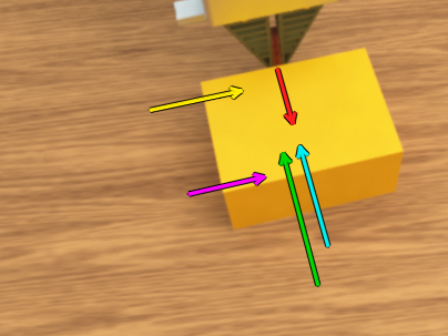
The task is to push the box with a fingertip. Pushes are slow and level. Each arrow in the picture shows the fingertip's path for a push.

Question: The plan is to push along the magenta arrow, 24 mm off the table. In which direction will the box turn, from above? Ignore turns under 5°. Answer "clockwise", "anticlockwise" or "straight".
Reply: anticlockwise
